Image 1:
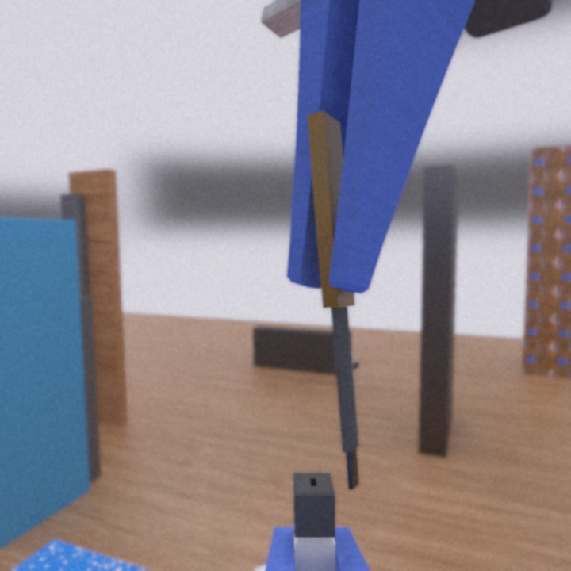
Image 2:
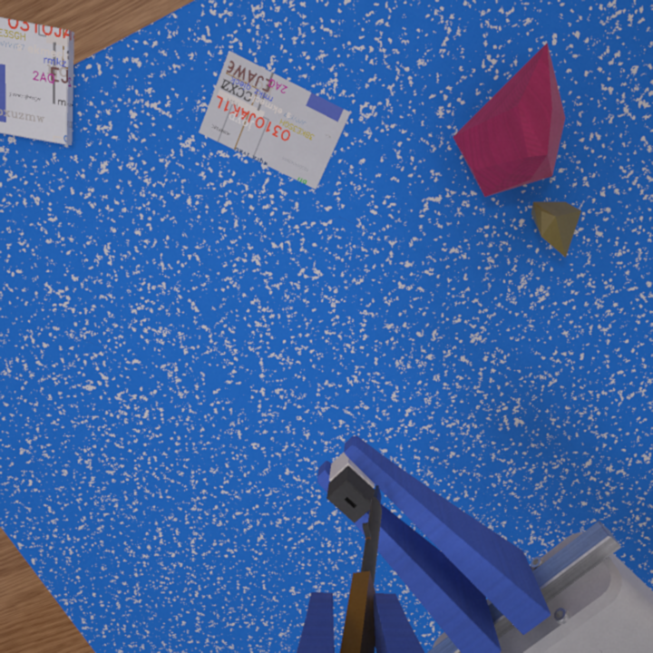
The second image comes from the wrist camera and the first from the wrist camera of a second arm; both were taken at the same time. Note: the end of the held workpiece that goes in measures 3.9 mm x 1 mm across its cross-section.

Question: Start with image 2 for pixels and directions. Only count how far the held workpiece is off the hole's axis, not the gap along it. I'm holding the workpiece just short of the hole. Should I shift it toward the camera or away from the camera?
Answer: I should shift it away from the camera.
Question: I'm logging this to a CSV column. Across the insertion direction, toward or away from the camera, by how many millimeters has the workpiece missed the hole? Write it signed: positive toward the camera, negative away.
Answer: 4
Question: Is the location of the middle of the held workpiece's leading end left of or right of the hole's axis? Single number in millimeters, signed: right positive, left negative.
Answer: +8
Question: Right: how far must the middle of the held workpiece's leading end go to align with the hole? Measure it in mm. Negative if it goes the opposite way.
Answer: -8
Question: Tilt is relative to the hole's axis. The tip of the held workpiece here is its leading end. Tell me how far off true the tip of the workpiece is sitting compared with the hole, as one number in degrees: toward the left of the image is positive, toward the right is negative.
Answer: -4.9°
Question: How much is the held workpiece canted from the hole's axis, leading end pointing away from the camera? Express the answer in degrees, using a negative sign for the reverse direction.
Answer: -1.4
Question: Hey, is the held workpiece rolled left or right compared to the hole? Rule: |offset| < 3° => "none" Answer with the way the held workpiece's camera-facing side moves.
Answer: right
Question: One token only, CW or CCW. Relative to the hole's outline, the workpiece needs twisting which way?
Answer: CCW
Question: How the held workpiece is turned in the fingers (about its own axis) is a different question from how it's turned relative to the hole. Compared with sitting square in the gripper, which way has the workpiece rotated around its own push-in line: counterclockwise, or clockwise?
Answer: It has rotated counterclockwise, by 15.3 degrees.
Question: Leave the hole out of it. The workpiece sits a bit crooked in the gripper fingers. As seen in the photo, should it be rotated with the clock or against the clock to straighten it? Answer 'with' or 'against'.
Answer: with
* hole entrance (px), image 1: [313, 482]
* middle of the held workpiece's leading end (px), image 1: [354, 486]
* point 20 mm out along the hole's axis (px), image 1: [313, 395]
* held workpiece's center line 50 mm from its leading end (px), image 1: [336, 265]
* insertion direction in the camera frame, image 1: [0.00, 1.00, 0.00]
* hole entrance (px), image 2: [350, 502]
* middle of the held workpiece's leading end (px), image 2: [378, 490]
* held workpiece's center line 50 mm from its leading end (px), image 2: [361, 622]
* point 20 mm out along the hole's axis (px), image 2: [348, 544]
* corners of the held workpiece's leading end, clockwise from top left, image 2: [375, 485], [378, 484], [381, 496], [378, 496]
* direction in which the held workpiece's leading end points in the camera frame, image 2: [0.16, -0.25, 0.95]
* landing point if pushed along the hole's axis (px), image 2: [378, 490]
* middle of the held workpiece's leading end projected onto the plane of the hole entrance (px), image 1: [354, 487]
